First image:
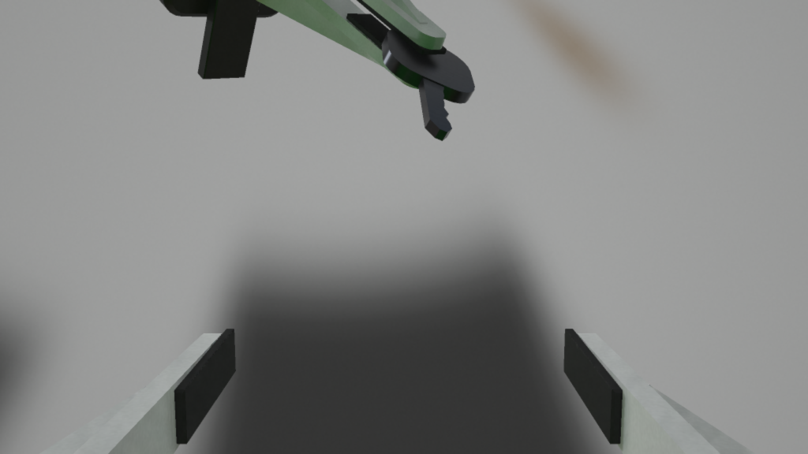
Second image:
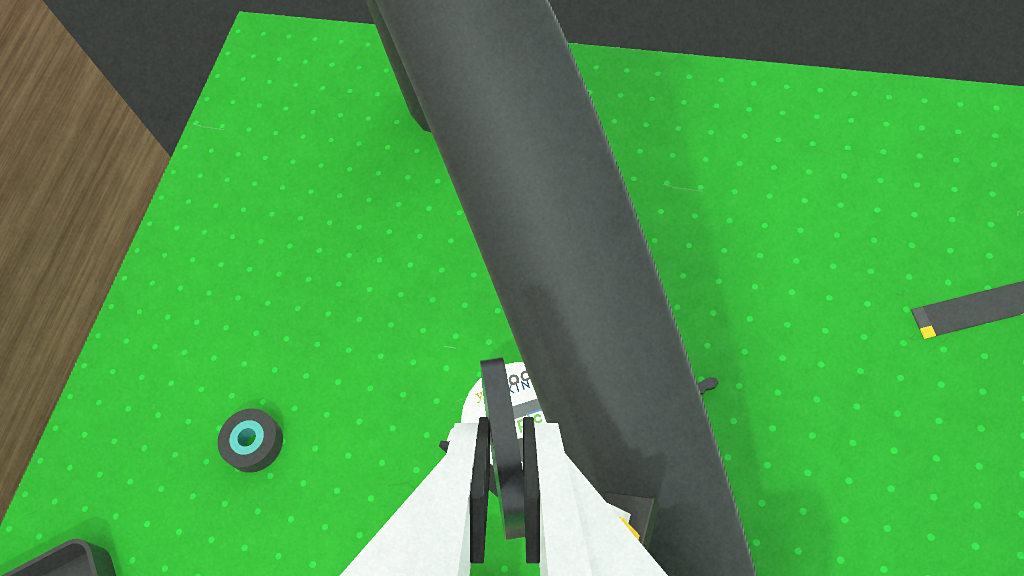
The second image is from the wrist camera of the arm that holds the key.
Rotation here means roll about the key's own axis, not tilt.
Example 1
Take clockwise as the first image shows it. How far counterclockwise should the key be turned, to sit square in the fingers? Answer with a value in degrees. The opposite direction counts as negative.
9
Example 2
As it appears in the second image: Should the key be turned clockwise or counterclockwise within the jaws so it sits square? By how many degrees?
9° clockwise
